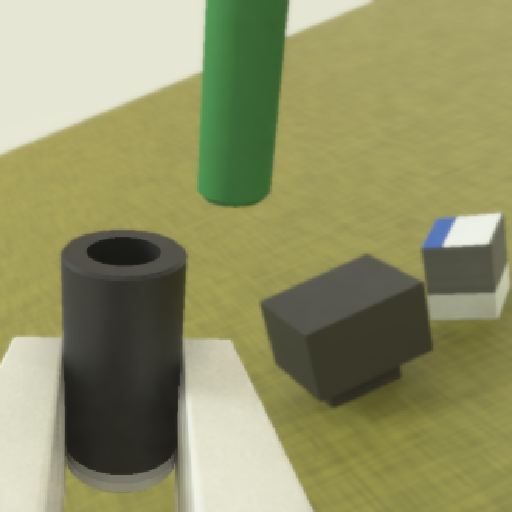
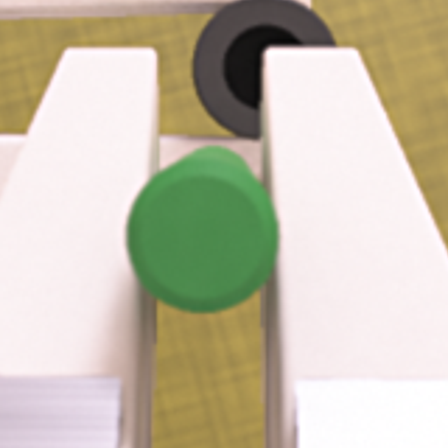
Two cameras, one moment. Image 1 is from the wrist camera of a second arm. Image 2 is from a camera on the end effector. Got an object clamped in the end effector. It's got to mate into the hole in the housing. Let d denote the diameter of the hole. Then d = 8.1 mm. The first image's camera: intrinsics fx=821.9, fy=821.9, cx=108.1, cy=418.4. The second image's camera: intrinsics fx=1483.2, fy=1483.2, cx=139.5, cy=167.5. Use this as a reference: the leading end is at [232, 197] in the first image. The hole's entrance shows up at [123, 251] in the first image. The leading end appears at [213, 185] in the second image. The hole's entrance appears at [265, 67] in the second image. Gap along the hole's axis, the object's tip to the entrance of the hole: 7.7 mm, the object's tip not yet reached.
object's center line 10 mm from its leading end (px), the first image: [240, 90]

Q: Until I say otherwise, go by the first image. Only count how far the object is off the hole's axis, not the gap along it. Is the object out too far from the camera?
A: No

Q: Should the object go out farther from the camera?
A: Yes
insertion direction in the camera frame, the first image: [0.00, 0.83, 0.55]
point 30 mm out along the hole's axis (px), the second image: [281, 56]
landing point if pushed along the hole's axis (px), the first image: [226, 270]
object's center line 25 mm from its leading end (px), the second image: [210, 198]
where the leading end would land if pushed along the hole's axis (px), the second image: [213, 181]

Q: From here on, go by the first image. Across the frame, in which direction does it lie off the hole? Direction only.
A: right

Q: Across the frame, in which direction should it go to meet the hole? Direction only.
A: left
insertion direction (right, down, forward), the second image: [0.05, -0.04, 1.00]
